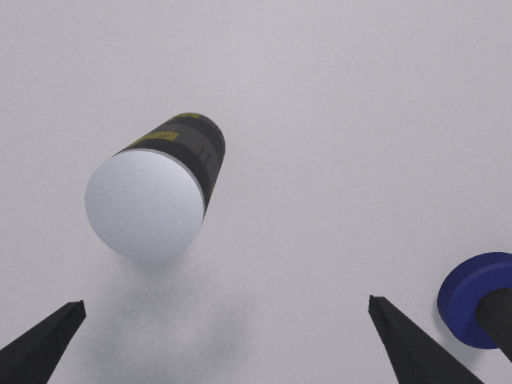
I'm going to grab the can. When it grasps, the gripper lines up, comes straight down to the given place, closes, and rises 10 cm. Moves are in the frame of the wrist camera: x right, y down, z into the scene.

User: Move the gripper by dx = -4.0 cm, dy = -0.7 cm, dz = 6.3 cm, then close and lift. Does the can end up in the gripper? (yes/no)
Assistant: no
